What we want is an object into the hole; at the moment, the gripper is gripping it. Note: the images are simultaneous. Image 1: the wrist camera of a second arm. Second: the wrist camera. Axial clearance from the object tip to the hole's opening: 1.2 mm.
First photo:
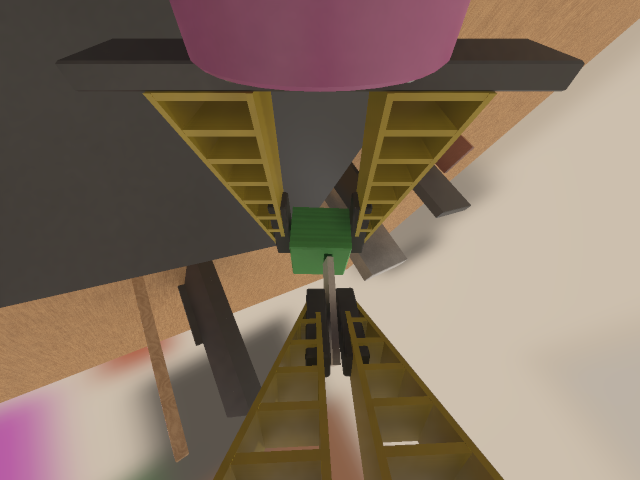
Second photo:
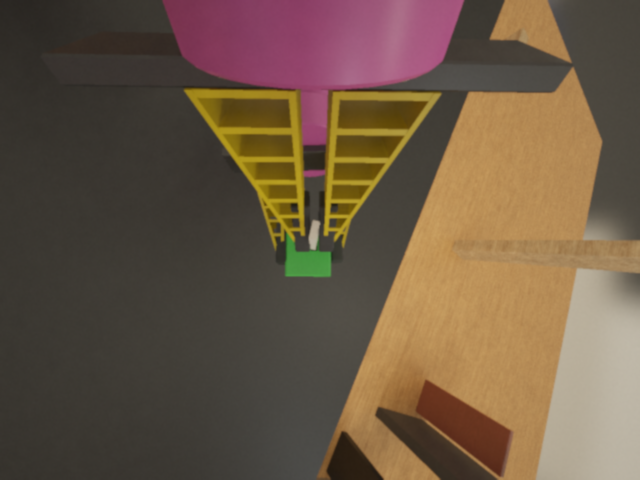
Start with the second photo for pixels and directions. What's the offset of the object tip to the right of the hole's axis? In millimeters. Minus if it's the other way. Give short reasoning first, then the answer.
Tip at (314, 243), hole at (314, 243)
Gap along the axis ≈ 1.2 mm
Pushed straight in, it lands at (314, 243)
Its miss has a component of 0.0 px to the right
Scale that way ≈ 1.71 px/mm
Offset = 0.0 / 1.71 = 0.0 mm
Answer: 0.0
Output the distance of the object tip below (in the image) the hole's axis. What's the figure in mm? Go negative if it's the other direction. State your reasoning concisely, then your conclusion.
Tip at (314, 243), hole at (314, 243)
Gap along the axis ≈ 1.2 mm
Pushed straight in, it lands at (314, 243)
Its miss has a component of 0.2 px toward the top of the picture
Scale that way ≈ 1.7 px/mm
Offset = 0.2 / 1.7 = 0.1 mm
Answer: -0.1
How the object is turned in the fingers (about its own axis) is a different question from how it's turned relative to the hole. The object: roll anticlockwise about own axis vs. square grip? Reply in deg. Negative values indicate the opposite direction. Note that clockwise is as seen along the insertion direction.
-13
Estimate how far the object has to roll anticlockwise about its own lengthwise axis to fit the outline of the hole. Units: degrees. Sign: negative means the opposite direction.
12
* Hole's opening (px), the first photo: (327, 258)
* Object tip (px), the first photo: (327, 260)
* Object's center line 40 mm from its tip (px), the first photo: (333, 363)
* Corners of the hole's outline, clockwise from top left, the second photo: (311, 236), (317, 236), (317, 250), (311, 250)
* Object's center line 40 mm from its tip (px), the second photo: (314, 230)
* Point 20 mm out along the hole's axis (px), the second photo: (312, 238)
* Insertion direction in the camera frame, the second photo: [0.01, 0.14, 0.99]
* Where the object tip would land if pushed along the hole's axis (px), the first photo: (327, 258)
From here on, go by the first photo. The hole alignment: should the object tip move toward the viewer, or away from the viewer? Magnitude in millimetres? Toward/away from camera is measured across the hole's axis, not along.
Away, 0.1 mm
